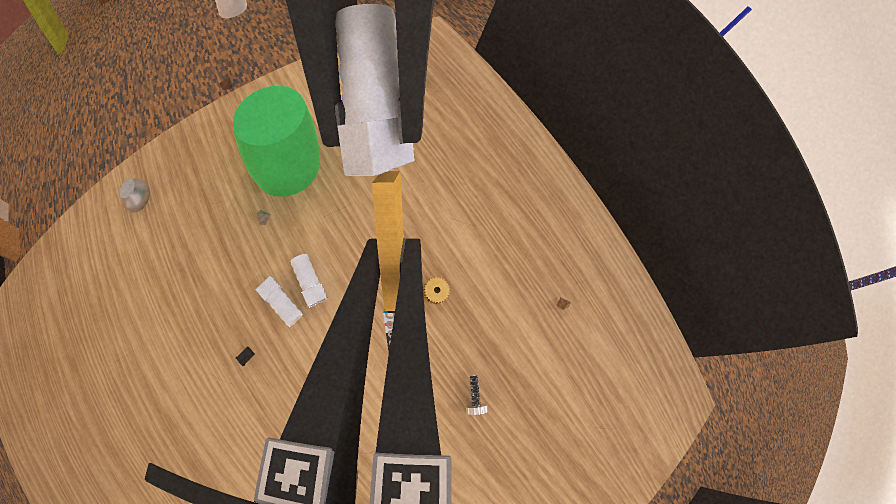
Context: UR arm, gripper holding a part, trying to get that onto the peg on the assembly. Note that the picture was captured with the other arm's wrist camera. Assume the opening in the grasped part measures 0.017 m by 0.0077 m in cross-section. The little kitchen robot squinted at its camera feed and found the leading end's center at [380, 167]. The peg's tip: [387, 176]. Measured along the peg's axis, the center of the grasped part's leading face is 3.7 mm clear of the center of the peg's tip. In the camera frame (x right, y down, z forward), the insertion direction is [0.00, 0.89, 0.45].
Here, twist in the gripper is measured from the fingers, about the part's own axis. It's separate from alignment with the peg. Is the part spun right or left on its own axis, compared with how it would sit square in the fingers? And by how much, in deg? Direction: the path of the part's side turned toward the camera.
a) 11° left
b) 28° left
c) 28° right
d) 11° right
b
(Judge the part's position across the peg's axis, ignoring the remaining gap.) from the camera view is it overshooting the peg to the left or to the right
to the left
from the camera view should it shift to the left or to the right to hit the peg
to the right
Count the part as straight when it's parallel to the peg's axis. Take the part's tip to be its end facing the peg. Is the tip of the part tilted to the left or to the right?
The tip is tilted to the right.
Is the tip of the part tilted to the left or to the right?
The tip is tilted to the right.
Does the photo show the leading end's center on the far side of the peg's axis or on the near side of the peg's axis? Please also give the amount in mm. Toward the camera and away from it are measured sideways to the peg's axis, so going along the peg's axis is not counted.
2 mm to the near side
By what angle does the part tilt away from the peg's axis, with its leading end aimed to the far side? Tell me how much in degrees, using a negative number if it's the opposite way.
-2
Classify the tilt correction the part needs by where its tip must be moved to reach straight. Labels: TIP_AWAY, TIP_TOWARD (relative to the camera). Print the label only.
TIP_AWAY
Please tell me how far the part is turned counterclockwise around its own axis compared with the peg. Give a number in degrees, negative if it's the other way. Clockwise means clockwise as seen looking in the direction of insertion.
-28
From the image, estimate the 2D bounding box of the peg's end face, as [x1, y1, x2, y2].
[371, 170, 400, 182]
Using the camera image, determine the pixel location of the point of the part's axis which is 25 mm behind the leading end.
[372, 94]
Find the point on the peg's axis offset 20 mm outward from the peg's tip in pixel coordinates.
[384, 119]
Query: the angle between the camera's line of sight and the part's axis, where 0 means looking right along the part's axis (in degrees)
80
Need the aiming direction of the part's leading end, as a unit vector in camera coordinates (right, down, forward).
[0.07, 0.90, 0.43]
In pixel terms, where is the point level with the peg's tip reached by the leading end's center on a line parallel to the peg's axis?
[381, 178]
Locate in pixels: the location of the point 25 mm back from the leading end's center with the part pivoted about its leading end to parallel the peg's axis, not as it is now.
[377, 94]
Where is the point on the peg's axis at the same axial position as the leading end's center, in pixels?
[386, 166]
